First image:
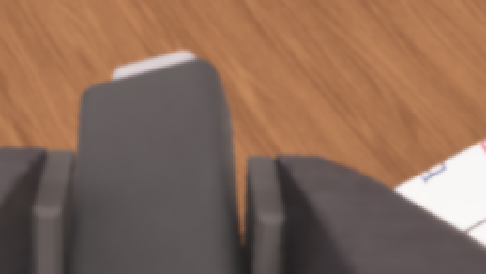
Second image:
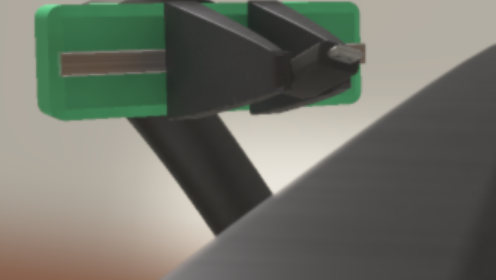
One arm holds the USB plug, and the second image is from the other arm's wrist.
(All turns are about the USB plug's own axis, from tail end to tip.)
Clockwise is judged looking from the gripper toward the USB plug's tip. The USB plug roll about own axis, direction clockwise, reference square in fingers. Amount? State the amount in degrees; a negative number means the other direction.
-17.4
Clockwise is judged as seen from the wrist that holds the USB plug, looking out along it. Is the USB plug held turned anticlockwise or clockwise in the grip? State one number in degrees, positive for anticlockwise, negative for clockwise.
17.4
